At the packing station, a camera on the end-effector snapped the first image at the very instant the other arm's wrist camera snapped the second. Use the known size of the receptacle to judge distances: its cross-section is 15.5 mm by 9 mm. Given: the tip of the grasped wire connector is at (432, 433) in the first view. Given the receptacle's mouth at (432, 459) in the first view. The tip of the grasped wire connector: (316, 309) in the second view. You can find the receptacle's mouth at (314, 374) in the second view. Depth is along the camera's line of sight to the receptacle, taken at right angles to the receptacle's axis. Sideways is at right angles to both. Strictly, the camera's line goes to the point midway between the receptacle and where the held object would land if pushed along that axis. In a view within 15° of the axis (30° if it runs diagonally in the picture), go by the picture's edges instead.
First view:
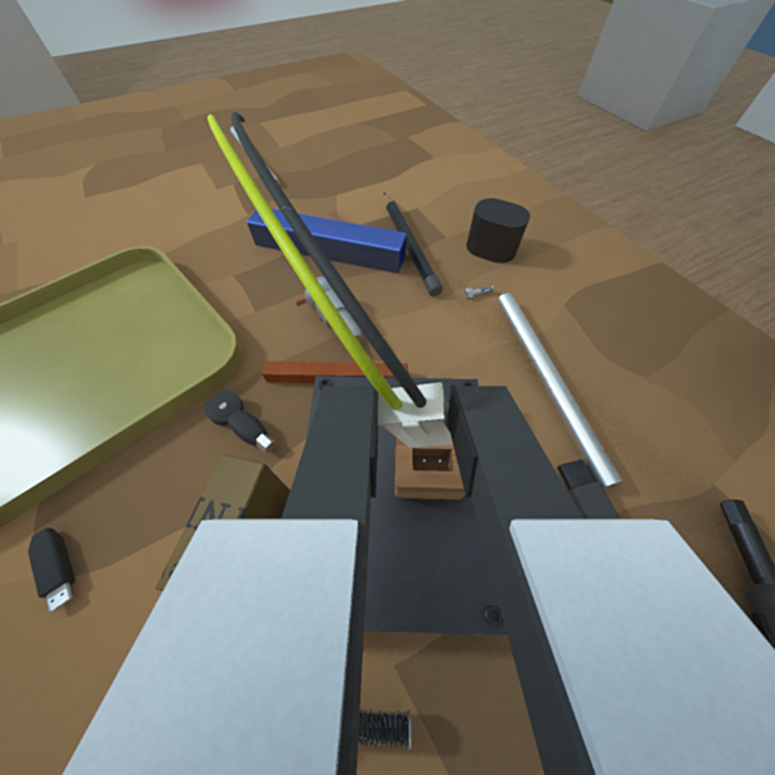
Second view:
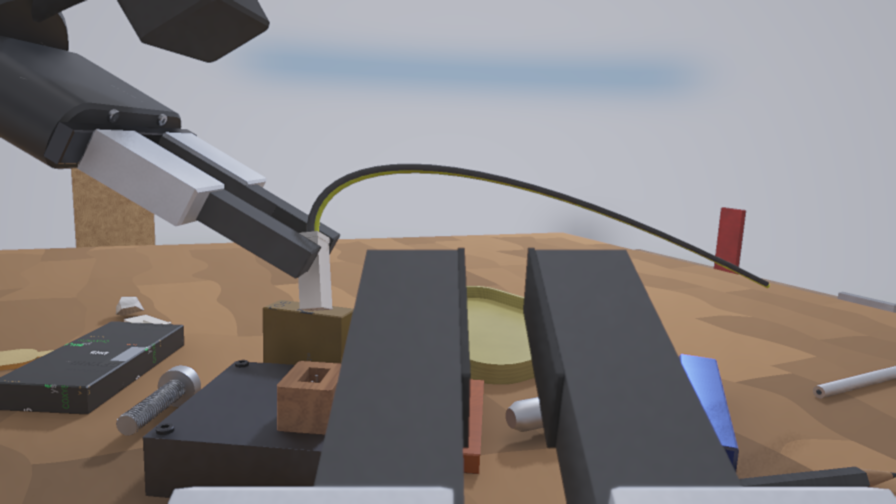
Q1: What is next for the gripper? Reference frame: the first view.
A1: Swing the grasped wire connector's back end 14° right and 14° farther from the camera, pivoting on its tip. Move the grasped wire connector 2.9 mm right and 1.2 mm farther from the camera. Then guide it straight in.
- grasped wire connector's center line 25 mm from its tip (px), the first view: (413, 409)
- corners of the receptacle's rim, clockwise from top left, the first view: (412, 447), (452, 448), (453, 471), (412, 470)
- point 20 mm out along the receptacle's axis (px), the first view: (439, 439)
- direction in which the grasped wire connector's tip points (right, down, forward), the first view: [0.31, 0.36, 0.88]
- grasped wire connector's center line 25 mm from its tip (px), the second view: (313, 246)
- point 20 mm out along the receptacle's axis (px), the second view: (314, 326)
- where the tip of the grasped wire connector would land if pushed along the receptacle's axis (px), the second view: (316, 372)
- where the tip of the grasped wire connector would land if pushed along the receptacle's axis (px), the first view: (424, 459)
